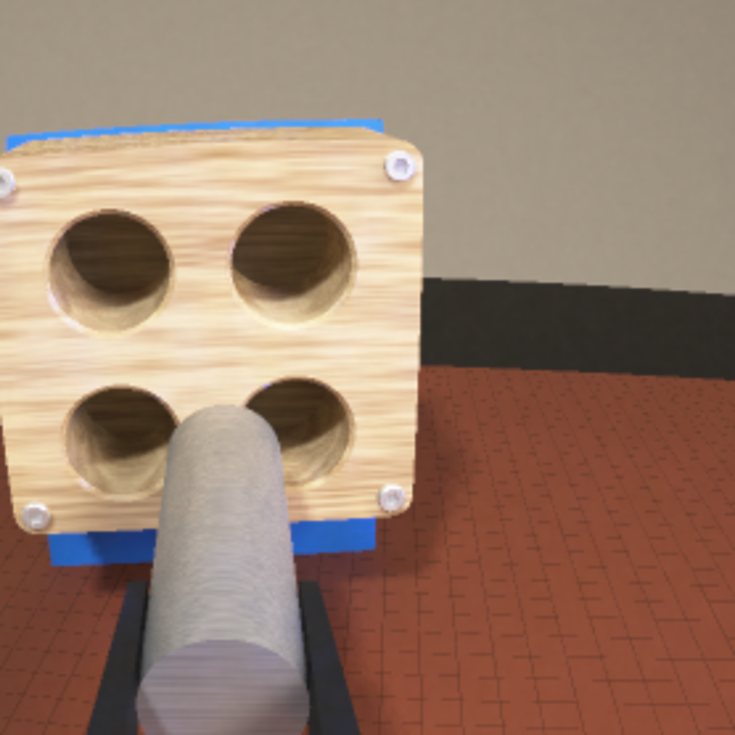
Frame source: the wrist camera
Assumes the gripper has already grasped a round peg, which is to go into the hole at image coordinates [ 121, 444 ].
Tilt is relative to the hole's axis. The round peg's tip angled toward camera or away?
toward
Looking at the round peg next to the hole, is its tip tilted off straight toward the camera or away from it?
Its tip is tilted off toward the camera.
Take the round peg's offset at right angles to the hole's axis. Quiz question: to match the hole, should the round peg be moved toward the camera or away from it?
Away from it
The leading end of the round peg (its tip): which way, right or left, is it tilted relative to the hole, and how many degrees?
Right, 3°
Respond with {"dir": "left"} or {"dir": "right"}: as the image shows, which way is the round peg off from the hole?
{"dir": "right"}
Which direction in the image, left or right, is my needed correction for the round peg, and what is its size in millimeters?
Left, 23 mm
